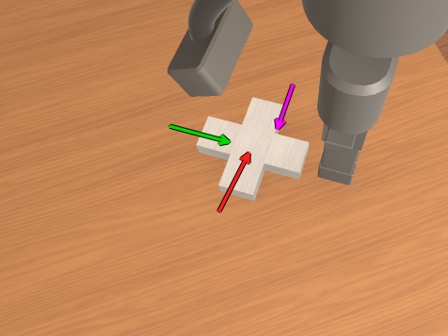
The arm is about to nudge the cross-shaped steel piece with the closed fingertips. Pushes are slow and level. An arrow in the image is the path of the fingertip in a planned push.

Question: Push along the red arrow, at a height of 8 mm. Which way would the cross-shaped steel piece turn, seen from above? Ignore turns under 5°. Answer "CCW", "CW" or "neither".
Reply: neither
